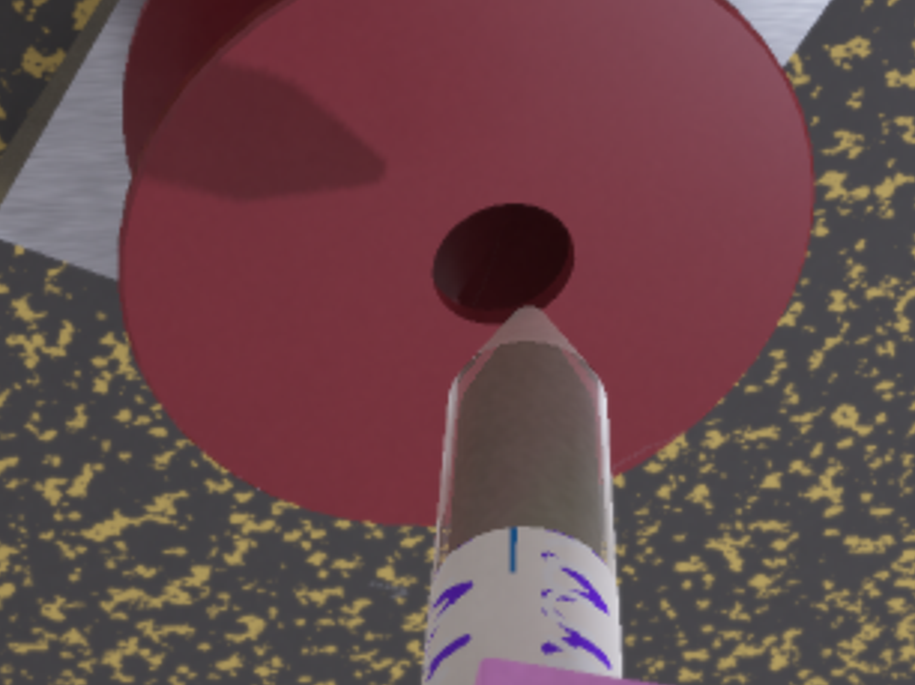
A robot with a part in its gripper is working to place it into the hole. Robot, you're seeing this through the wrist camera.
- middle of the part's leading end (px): (528, 322)
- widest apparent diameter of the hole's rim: 146 px
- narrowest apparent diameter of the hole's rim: 116 px
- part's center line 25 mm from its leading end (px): (524, 597)
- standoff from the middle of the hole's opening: 13.7 mm
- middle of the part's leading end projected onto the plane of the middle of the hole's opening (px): (491, 209)
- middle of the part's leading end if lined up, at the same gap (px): (542, 381)
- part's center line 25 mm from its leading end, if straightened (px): (623, 607)

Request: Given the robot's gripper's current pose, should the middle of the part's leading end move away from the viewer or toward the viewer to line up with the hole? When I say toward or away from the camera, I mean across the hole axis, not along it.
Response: away

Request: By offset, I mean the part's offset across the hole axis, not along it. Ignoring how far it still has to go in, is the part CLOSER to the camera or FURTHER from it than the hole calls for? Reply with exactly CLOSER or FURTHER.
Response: CLOSER

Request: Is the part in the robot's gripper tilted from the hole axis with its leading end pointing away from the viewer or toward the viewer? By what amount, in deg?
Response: away, 6°

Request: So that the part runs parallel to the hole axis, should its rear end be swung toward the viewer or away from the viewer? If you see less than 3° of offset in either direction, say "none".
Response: away

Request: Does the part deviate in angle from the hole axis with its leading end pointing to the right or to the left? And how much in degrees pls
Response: right, 11°
